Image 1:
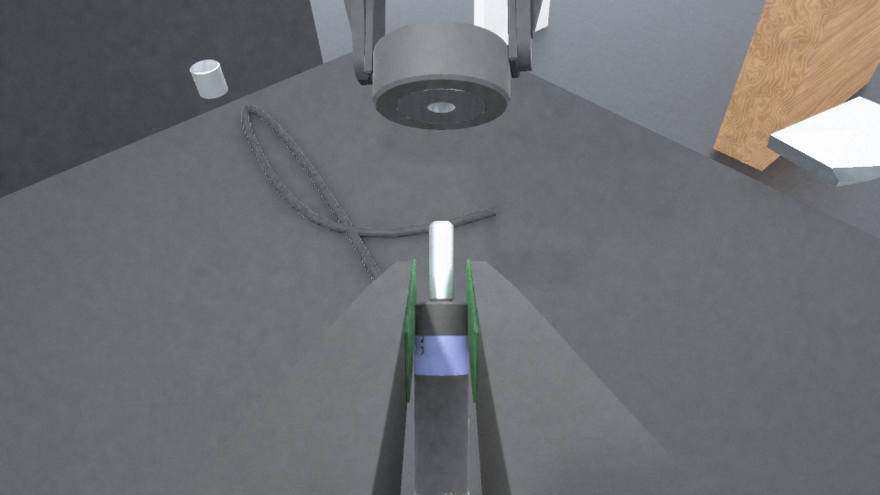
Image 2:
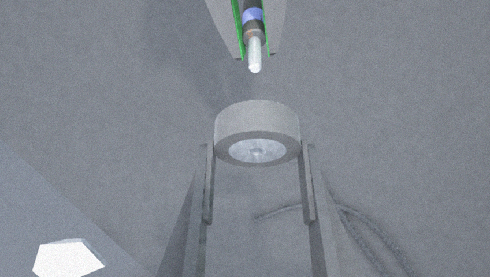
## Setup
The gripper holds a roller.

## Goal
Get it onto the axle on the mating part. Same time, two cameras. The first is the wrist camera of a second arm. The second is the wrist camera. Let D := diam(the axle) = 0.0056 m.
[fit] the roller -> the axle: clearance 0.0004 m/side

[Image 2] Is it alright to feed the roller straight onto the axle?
Yes. It's lined up and straight, so push it straight on.
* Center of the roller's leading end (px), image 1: (441, 107)
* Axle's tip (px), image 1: (441, 222)
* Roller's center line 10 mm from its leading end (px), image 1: (441, 67)
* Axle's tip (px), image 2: (255, 69)
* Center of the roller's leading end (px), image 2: (256, 122)
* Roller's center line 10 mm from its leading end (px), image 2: (257, 145)
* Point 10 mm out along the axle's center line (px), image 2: (255, 87)
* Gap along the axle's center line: 0.0275 m
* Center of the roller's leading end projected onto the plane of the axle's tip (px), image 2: (255, 69)
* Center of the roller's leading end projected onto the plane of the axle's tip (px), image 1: (441, 222)
